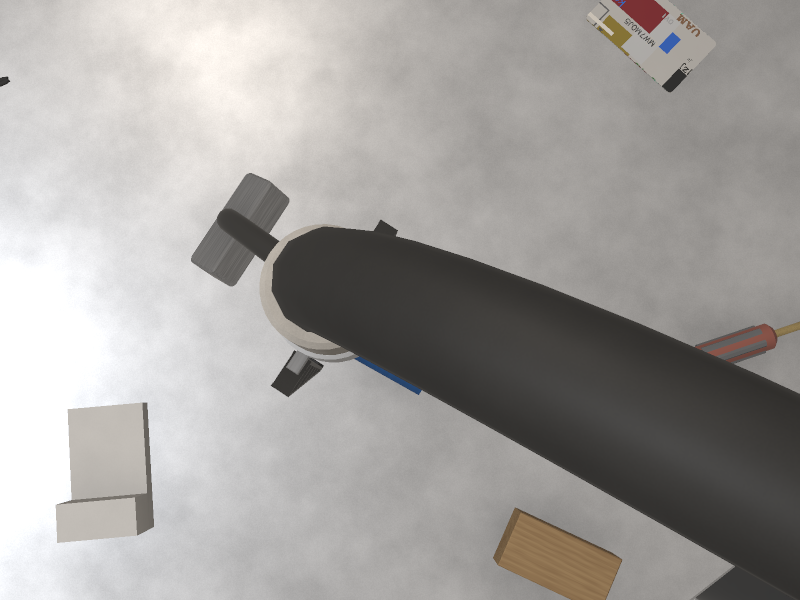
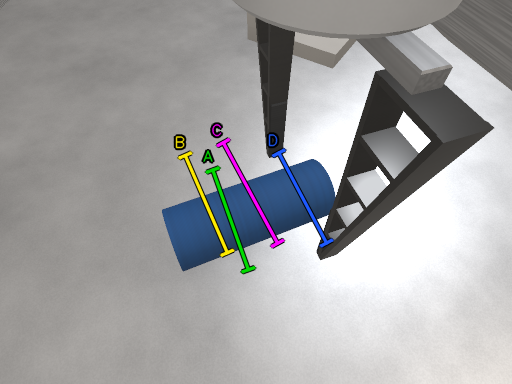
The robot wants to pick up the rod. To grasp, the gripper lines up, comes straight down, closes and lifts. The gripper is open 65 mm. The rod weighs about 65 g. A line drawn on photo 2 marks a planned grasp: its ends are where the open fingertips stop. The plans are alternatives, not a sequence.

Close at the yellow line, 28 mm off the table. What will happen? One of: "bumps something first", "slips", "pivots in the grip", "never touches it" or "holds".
slips

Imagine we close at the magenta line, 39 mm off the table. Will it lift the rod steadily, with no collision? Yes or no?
No
